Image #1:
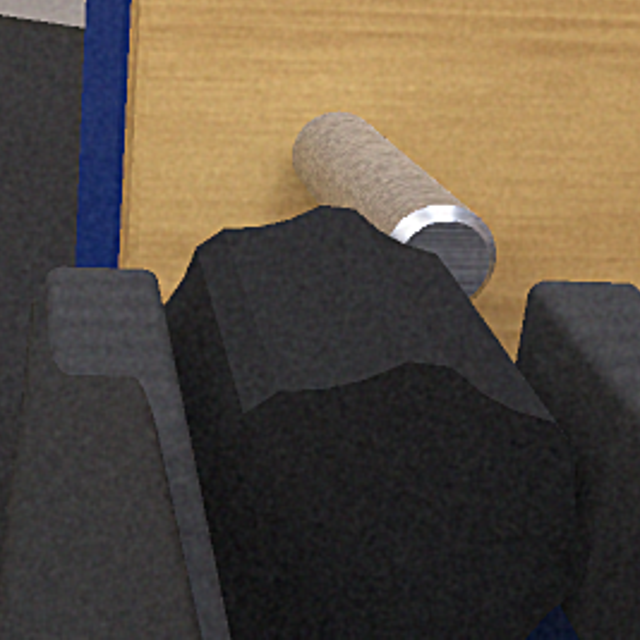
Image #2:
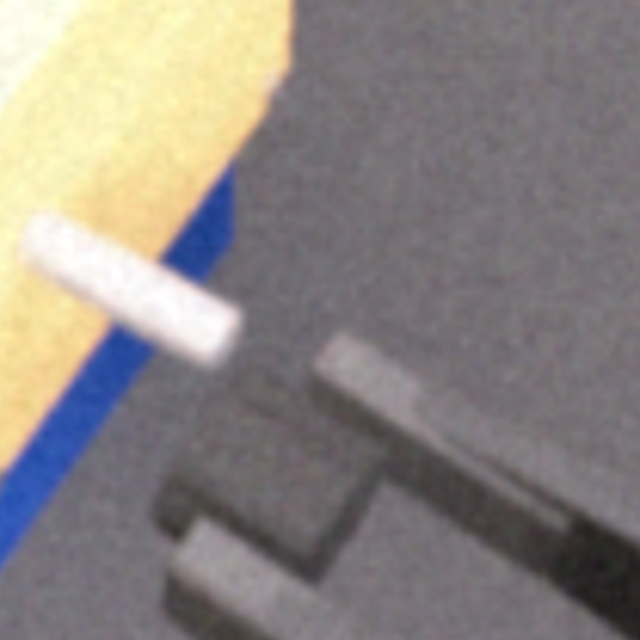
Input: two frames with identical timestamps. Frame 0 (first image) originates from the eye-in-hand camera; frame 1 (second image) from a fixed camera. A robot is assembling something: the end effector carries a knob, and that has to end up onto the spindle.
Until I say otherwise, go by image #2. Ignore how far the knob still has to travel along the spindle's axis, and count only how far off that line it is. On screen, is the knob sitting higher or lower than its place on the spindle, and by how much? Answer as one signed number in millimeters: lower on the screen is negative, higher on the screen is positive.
-11 mm
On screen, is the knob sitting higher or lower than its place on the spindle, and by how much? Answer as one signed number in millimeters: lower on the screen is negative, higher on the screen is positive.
-11 mm
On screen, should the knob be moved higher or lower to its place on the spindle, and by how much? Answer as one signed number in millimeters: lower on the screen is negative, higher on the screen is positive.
+11 mm
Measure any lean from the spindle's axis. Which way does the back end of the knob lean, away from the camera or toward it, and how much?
Away from the camera, 4 degrees.
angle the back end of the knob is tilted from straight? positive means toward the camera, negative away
-4°
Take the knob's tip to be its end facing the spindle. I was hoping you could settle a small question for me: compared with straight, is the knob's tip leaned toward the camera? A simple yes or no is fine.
Yes
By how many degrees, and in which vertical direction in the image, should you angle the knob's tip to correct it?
4° down
